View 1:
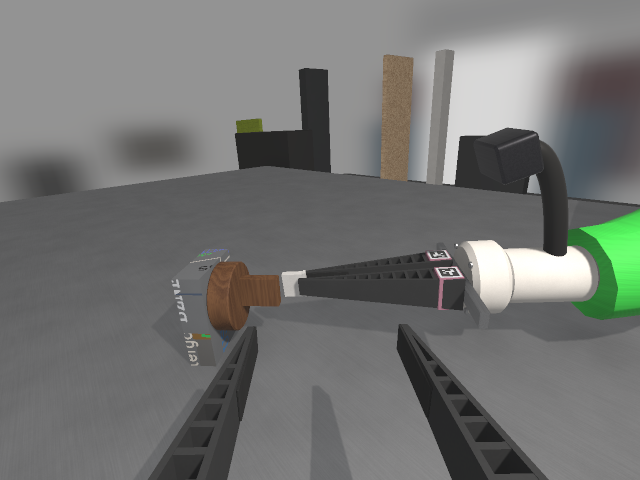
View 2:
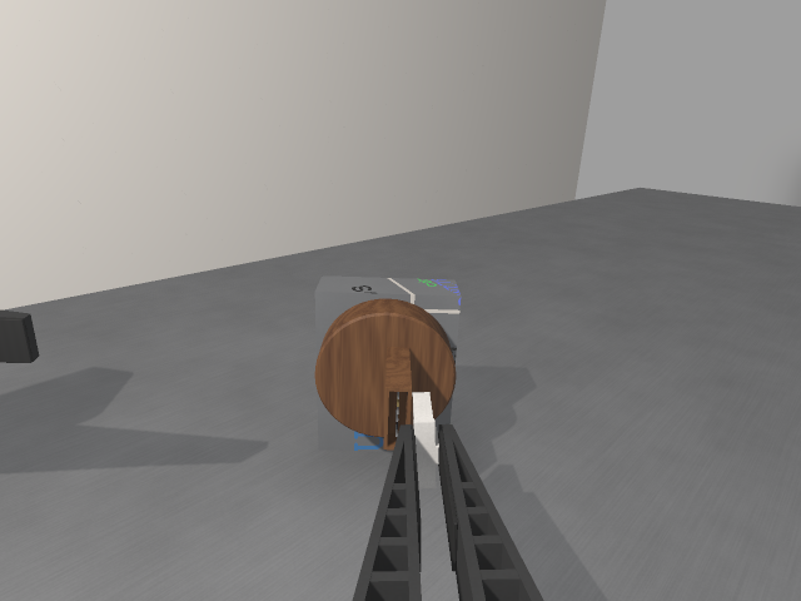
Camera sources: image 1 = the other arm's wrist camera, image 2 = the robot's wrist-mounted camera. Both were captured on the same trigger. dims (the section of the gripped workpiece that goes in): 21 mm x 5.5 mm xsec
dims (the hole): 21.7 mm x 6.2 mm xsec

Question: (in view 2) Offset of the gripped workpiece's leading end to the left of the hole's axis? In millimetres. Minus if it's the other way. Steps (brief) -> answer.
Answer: Leading end at (421, 420), hole at (397, 420)
Gap along the axis ≈ 2.5 mm
Pushed straight in, it lands at (421, 416)
Its miss has a component of 24.1 px to the right
Scale that way ≈ 2.99 px/mm
Offset = 24.1 / 2.99 = 8.1 mm
=> -8.1

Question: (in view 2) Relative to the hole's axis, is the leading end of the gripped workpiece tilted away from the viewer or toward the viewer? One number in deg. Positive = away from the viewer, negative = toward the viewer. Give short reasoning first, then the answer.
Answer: If it were straight, the gripped workpiece would be seen about 34° from end-on
It's seen about 31° from end-on
Its tail end leans 34 - 31 = 3° toward the viewer, so its leading end points away from the viewer
=> +3

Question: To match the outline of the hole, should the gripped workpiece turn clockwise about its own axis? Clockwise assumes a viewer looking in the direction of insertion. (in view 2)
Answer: yes

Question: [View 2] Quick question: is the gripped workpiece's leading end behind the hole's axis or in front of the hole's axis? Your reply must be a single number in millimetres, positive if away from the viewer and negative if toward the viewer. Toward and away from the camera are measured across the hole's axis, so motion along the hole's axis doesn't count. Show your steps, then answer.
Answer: View 2: leading end at (421, 420), hole at (397, 420)
View 1: leading end at (283, 284), hole at (278, 290)
Let g be the gap along the axis, d the offset away from view 2's camera, and s the offset to the right in view 2
s ≈ 8.1 mm
In view 2 it looks 0.2 mm out along the axis: 0.56 g + 0.83 d - 0.03 s = 0.2
In view 1 it looks 3.8 mm out along the axis: 0.98 g + 0.12 d + 0.18 s = 3.8
Solving: g = 2.5 mm, d = -1.2 mm
=> -1.2

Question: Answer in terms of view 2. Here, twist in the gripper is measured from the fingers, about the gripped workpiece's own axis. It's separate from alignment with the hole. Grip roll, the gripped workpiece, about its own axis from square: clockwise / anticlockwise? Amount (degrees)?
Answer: anticlockwise, 1°
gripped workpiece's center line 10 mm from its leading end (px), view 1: (295, 284)
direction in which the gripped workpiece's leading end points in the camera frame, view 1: [-0.99, 0.05, 0.14]
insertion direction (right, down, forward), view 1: [-0.99, 0.01, 0.12]
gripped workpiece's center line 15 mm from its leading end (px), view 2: (424, 446)
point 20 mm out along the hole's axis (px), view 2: (397, 458)
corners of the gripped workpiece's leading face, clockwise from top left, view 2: (412, 392), (429, 391), (430, 447), (414, 448)
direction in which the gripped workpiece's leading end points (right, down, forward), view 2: [-0.01, -0.31, 0.95]
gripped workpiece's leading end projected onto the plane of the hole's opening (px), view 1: (280, 284)
